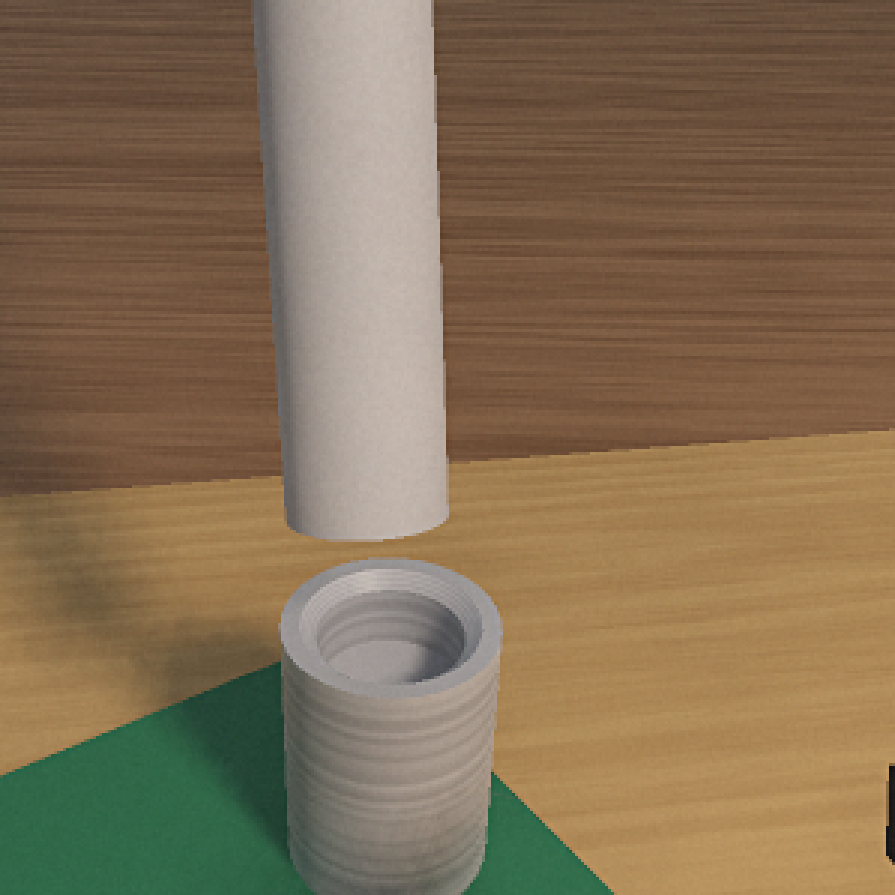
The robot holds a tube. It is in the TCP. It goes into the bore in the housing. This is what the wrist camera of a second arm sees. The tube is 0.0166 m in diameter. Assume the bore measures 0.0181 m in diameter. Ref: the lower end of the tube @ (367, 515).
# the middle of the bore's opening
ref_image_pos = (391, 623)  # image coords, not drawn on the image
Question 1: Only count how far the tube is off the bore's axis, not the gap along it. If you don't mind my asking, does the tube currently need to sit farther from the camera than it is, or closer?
farther
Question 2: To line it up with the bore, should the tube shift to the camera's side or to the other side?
the other side
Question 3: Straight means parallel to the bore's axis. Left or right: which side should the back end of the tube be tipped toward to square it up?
Right
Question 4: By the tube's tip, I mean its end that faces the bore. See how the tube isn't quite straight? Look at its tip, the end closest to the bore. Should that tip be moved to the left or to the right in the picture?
Left
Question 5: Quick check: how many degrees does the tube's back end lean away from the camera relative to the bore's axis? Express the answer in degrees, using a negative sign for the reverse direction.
18
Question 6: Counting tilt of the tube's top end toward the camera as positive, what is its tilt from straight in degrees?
-18°
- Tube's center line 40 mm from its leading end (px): (347, 109)
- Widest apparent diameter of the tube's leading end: 162 px
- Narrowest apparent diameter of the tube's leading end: 46 px
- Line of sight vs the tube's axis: 73°
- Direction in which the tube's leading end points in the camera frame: [0.05, 0.97, 0.26]
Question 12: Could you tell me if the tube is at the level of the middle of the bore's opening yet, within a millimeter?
No
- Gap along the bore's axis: 24.4 mm
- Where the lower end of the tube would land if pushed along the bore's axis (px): (366, 695)
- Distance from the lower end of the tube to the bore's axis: 13.1 mm
